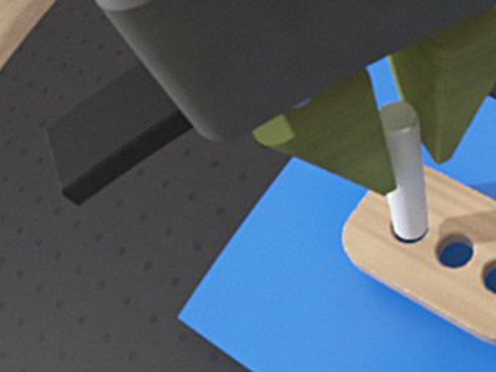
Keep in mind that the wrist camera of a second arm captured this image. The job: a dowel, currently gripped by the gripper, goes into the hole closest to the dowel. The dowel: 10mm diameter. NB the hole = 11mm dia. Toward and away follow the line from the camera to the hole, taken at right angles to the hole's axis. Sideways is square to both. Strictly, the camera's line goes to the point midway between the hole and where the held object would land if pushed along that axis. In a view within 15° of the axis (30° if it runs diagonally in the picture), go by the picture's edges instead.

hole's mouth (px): (410, 225)
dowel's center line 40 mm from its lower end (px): (398, 135)
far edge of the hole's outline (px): (404, 210)
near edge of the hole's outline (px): (416, 241)
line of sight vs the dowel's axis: 32°
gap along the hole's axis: 7.6 mm
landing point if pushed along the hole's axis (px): (415, 236)

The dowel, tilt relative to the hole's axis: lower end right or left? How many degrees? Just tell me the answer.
left, 6°

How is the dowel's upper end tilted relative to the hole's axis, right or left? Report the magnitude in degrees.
right, 6°

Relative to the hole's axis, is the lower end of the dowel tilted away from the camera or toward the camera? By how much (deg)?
toward, 4°

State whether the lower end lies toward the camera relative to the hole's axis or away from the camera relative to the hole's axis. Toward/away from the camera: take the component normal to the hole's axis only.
toward

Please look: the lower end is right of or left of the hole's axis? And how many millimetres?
right, 0.4 mm
